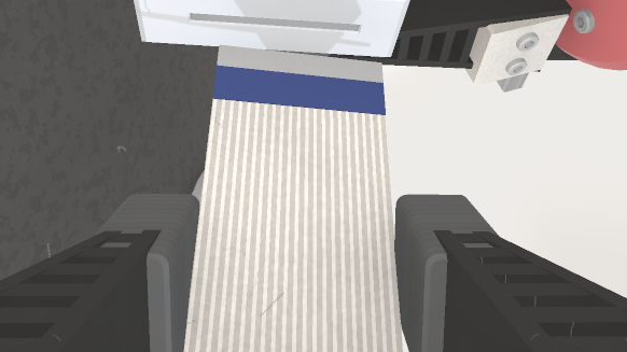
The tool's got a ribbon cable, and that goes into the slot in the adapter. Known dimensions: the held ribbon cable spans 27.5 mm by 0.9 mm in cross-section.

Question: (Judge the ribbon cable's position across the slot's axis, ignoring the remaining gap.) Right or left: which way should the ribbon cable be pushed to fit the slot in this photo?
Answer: It should be pushed to the left.
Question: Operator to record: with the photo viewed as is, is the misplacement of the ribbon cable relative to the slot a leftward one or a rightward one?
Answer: Rightward
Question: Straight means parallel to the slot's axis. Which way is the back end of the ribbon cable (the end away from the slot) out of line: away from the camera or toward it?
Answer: Away from the camera
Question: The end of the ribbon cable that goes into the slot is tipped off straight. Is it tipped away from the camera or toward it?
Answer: toward
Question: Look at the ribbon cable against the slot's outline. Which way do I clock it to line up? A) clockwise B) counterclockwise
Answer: B
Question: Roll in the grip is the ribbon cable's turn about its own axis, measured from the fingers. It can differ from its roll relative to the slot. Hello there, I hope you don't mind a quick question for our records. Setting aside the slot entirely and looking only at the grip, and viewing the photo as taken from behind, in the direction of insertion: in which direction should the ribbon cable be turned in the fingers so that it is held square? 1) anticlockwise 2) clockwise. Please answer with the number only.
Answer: 1
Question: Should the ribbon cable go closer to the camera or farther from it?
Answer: Closer
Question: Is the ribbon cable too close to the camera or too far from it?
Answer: Too far
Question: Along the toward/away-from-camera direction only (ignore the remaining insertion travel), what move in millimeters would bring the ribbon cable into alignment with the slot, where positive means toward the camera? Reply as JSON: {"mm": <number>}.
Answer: {"mm": 4}
